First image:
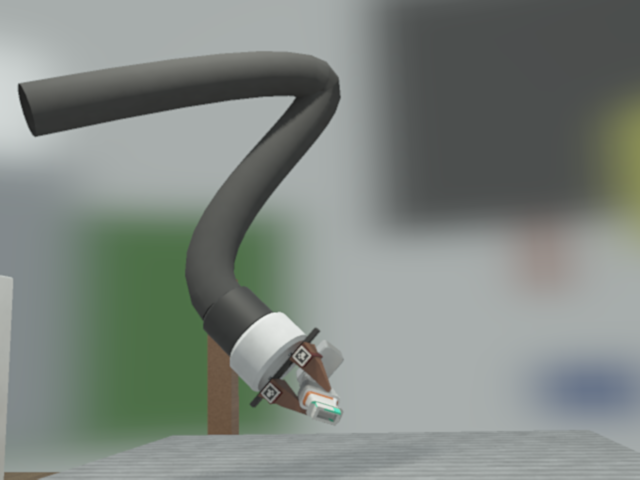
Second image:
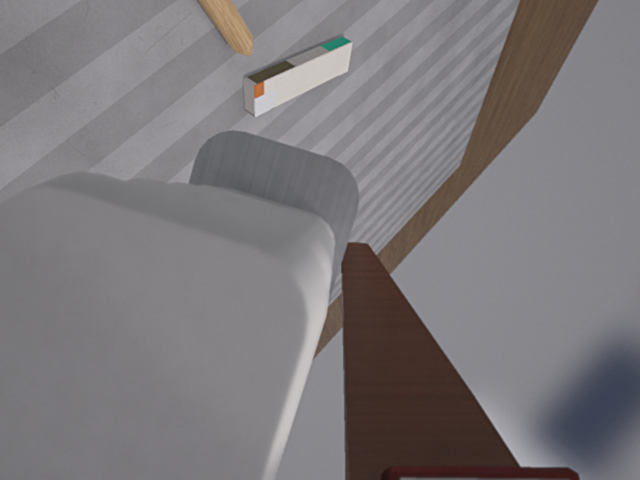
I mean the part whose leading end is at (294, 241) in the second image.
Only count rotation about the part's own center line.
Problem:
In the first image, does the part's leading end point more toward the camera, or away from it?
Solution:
toward
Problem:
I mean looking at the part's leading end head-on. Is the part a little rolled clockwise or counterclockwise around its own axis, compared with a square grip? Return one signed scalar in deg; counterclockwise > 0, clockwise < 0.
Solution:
+18
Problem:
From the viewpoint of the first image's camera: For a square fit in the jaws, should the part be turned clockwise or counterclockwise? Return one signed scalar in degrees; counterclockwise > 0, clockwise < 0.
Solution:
-18
